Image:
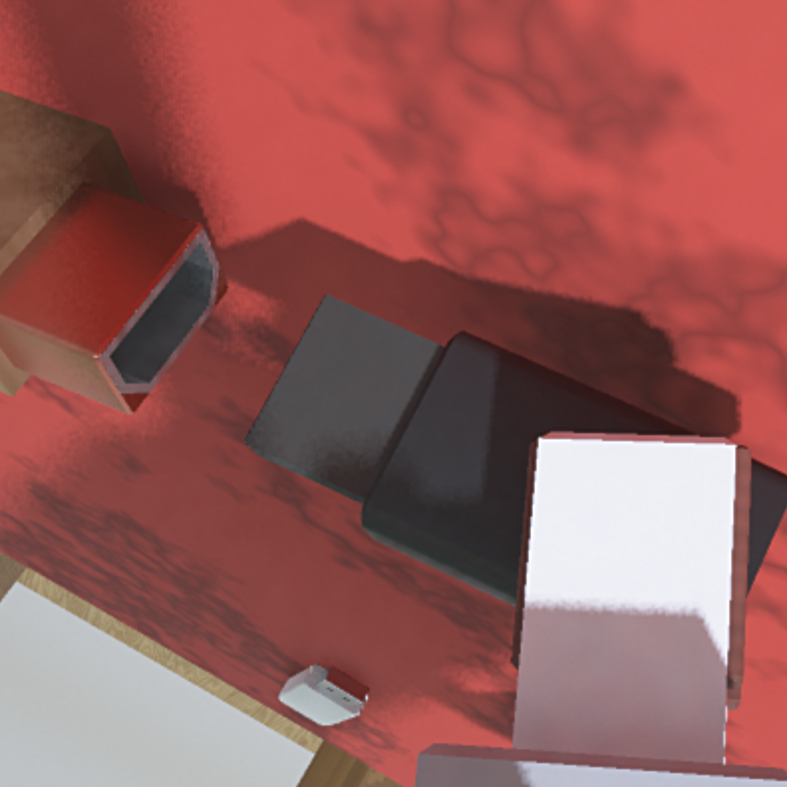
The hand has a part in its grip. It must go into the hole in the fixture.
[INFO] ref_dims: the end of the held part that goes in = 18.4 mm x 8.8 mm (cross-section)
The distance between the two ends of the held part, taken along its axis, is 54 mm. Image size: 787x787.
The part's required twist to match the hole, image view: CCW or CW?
CW

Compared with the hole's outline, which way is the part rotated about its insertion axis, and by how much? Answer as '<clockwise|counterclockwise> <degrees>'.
counterclockwise 15

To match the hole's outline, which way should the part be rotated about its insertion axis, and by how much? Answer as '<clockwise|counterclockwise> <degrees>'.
clockwise 15

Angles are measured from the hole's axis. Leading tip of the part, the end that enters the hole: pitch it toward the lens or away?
Away

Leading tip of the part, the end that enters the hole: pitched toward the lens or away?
Toward the lens

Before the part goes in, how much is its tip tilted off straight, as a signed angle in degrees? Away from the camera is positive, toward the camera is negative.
-5°

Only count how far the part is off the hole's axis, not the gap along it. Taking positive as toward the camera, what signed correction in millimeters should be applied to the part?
-6.8 mm

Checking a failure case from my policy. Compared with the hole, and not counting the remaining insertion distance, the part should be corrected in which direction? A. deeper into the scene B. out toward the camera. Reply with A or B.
A

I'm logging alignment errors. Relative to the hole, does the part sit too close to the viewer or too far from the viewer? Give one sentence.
It sits too close to the viewer.

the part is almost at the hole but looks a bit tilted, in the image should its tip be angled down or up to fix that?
its tip should be angled down.
